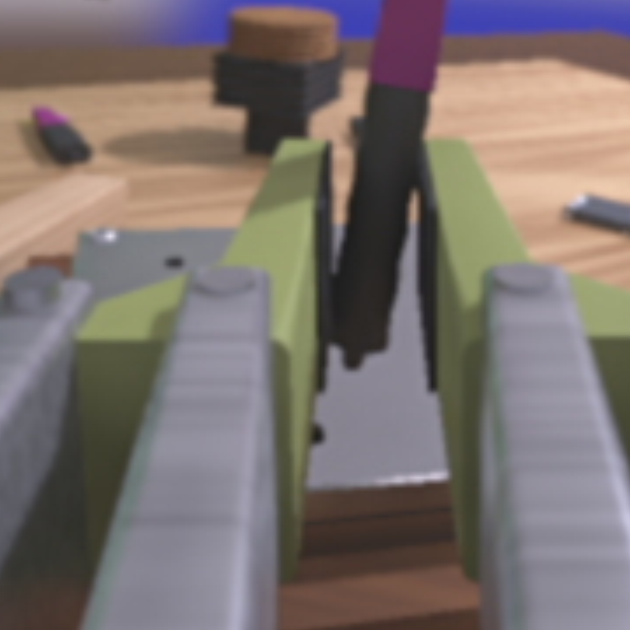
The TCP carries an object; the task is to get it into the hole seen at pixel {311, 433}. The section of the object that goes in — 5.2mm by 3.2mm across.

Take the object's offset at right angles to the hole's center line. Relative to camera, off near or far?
Near
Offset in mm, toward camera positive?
11.9 mm
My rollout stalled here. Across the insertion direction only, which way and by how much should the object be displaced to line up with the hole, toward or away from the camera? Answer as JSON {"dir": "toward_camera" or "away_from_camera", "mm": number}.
{"dir": "away_from_camera", "mm": 11.9}
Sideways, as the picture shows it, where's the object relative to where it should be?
Too far right
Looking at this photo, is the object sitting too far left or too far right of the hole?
It's sitting too far right.
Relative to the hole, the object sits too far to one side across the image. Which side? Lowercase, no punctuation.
right
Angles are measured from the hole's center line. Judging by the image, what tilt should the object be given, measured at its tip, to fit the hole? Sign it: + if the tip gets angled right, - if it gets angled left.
5.9°
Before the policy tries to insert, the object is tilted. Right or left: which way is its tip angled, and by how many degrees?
Left, 5.9 degrees
